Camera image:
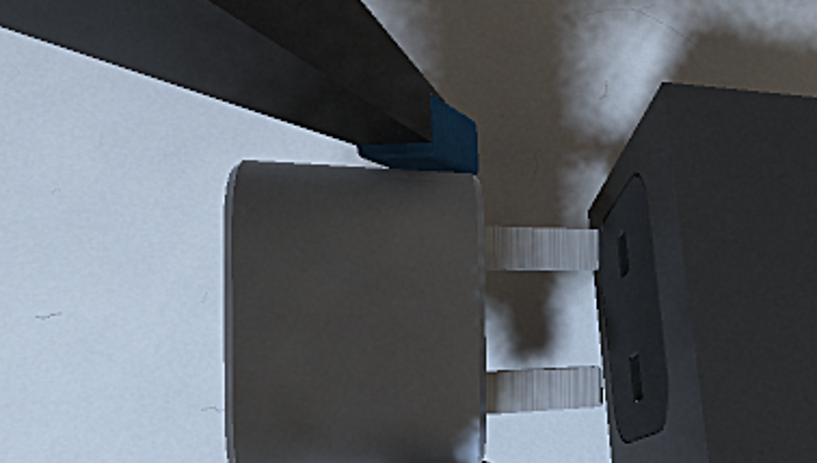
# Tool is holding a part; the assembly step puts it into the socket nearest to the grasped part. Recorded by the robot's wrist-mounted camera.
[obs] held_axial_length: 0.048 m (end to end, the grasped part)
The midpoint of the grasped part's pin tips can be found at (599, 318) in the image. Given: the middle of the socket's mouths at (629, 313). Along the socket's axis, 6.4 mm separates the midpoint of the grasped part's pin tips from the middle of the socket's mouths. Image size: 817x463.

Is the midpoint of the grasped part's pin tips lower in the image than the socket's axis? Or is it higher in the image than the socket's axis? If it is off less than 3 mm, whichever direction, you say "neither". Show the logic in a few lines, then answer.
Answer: Tip at (599, 318), socket at (629, 313)
Gap along the axis ≈ 6.4 mm
Pushed straight in, it lands at (637, 316)
Its miss has a component of 3.0 px down in the image
Scale that way ≈ 5.91 px/mm
Offset = 3.0 / 5.91 = 0.5 mm
So: neither
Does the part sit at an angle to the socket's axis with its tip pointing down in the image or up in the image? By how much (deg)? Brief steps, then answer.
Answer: Tip at (599, 318)
30 mm back along its center line: (393, 322)
If it were straight, that would be at (393, 326)
The difference has a component of 5.0 px up in the image
At about 6.89 px/mm, that's 5.0 / 6.89 = 0.7 mm
Its back end leans asin(0.7 / 30) = 1° that way, so its tip points down in the image
So: down, 1 degree
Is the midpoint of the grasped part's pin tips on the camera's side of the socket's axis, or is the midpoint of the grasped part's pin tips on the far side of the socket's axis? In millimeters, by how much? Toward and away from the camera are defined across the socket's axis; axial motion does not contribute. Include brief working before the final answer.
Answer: Tip at (599, 318), socket at (629, 313)
Gap along the axis ≈ 6.4 mm
Pushed straight in, it lands at (637, 316)
Its miss has a component of 8.0 px towards the camera
Scale that way ≈ 1.64 px/mm
Offset = 8.0 / 1.64 = 4.9 mm
So: camera's side, 4.9 mm
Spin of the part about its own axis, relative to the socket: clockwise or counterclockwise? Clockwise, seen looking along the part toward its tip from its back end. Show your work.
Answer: Across its tip, its midline runs from (597, 231) to (600, 405)
Matched to the socket, that would run from (593, 235) to (605, 405)
So it's rolled about 13° clockwise
So: clockwise
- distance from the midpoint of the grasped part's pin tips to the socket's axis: 4.9 mm
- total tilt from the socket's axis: 1 degree
